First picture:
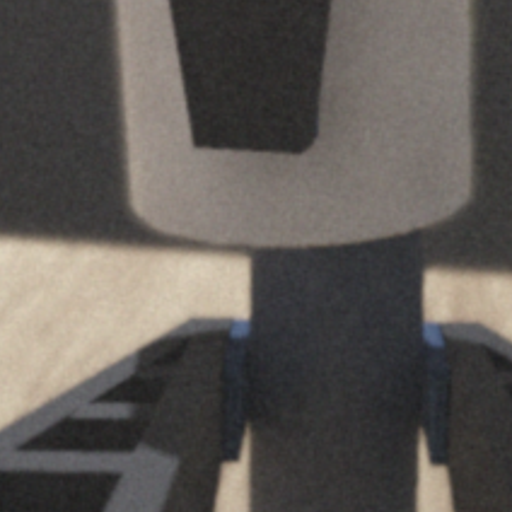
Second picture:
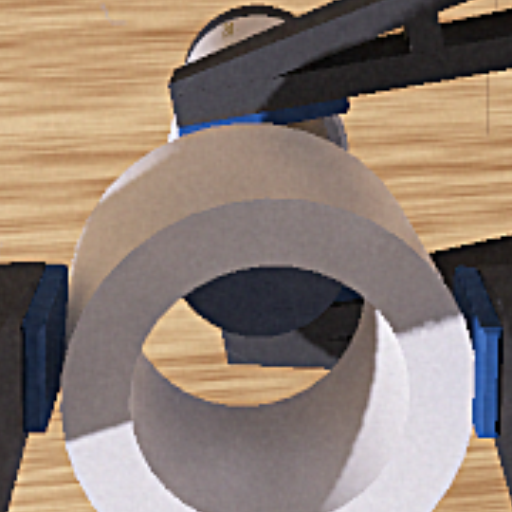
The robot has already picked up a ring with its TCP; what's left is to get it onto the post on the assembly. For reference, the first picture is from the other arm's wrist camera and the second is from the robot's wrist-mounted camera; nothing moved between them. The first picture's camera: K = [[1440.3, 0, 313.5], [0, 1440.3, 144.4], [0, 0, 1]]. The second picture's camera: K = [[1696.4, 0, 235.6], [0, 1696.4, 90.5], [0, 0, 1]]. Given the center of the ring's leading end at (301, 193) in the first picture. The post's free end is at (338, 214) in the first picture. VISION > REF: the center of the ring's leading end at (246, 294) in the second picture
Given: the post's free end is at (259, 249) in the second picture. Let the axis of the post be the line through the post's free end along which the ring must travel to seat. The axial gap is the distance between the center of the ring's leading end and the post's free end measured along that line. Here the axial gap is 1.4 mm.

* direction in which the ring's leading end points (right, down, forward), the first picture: [0.04, 0.97, 0.26]
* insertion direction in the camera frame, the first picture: [-0.01, 0.98, 0.19]
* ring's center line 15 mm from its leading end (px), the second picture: (262, 363)
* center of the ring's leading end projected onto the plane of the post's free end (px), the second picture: (246, 289)
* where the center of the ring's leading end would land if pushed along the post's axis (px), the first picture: (301, 209)
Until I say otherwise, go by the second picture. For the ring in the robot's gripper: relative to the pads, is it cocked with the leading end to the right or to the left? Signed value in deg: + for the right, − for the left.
-4.6
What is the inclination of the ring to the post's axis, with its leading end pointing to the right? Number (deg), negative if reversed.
-4.5
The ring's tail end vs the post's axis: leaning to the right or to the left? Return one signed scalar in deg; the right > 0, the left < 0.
4.5
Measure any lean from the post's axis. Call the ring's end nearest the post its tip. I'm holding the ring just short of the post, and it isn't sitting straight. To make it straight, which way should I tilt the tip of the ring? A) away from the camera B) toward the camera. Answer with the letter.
A
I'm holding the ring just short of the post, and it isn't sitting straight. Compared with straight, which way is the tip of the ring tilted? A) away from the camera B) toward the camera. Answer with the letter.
B
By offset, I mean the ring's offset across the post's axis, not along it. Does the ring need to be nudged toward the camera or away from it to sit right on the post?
Toward it
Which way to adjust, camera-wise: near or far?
Near.
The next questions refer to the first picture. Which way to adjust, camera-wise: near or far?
Near.
